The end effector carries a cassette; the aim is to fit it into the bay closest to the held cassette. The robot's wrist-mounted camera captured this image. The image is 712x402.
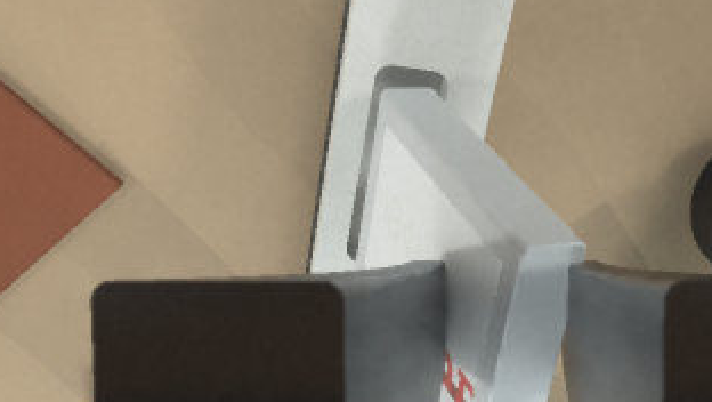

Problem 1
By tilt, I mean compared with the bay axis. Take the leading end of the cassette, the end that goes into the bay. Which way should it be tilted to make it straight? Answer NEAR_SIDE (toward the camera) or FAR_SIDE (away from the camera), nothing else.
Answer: FAR_SIDE

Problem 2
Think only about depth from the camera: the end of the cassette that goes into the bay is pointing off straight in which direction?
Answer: Toward the camera

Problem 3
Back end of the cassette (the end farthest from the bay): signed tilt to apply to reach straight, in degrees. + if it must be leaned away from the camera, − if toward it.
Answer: -3°

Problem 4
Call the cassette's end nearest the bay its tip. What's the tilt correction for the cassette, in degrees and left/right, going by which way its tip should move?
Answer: 20° right

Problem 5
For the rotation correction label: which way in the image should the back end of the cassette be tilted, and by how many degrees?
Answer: Left, 20°

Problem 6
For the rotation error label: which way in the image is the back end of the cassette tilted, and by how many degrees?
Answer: Right, 20°

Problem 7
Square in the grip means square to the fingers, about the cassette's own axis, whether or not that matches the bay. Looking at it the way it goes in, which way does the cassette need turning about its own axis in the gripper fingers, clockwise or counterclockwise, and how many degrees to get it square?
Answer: 12° counterclockwise

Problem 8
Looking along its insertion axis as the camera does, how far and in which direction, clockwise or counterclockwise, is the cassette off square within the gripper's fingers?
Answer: It's 12° clockwise off square in the fingers.
